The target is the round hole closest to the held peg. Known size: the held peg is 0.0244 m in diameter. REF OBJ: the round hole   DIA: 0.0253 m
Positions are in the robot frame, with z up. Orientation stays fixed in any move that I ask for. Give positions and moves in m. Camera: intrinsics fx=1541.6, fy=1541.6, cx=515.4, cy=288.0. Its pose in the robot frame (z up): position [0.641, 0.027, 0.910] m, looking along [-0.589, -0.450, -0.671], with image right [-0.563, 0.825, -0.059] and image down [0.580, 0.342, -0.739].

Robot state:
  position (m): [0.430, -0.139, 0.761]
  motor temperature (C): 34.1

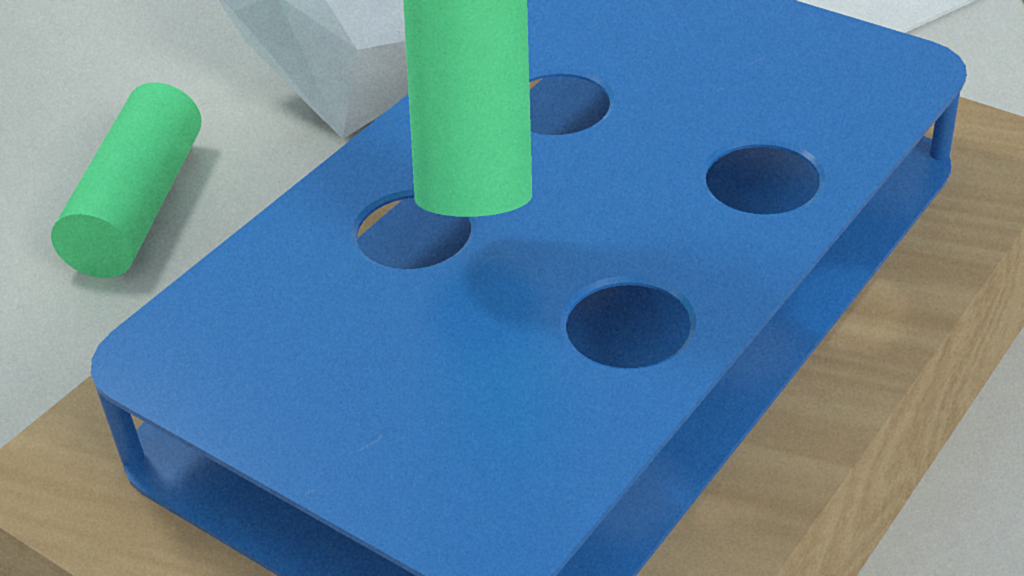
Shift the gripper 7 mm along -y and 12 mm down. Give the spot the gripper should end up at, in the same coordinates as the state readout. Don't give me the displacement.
[0.430, -0.146, 0.749]
